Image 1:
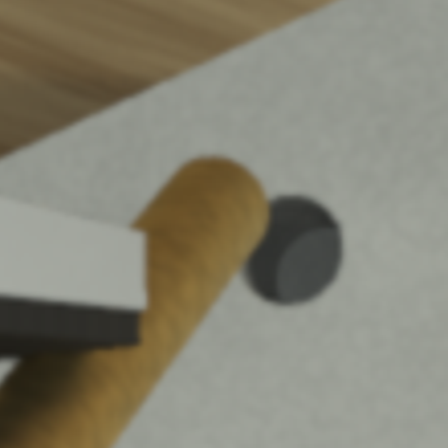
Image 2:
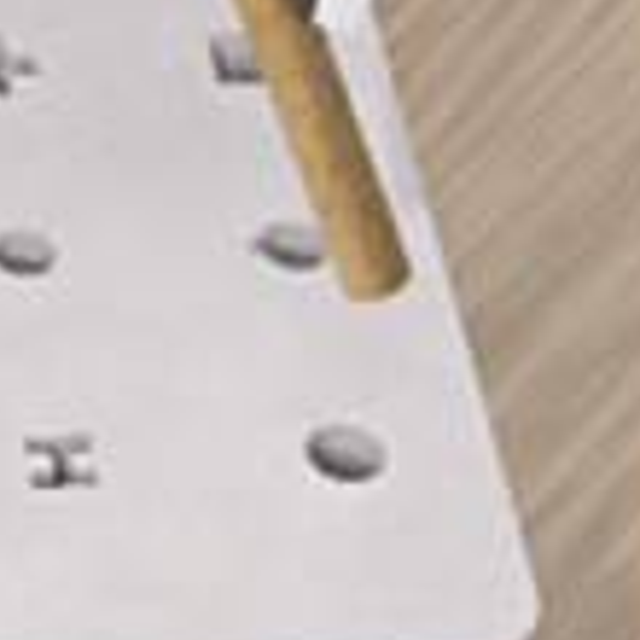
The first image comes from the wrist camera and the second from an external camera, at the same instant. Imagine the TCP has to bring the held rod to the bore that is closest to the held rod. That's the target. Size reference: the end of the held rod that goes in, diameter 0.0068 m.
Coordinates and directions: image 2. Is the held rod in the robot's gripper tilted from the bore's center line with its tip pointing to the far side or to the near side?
Near side
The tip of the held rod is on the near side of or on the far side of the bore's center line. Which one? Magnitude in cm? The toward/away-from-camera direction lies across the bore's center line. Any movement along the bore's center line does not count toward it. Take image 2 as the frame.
0.08 cm to the far side
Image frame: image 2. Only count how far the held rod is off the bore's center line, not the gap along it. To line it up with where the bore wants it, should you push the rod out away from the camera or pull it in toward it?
Pull in
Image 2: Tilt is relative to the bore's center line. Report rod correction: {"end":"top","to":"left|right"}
{"end":"top","to":"right"}
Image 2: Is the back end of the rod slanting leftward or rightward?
It slants leftward.
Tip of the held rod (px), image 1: (215, 208)
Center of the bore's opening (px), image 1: (287, 249)
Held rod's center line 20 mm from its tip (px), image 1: (126, 323)
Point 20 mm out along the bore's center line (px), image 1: (235, 210)
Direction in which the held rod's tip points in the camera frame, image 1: [0.29, -0.45, 0.85]
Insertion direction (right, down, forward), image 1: [0.23, 0.00, 0.97]
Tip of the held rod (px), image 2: (378, 280)
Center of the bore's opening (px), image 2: (346, 450)
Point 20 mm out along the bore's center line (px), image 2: (374, 304)
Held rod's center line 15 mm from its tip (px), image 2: (329, 149)
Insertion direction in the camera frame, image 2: [-0.07, 0.78, 0.63]
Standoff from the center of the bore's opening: 2.24 cm
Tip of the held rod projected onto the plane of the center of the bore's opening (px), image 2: (346, 444)
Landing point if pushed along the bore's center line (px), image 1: (276, 251)
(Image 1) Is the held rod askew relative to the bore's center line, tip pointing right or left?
Right
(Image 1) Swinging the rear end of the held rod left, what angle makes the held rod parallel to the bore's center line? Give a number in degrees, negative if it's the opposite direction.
-5
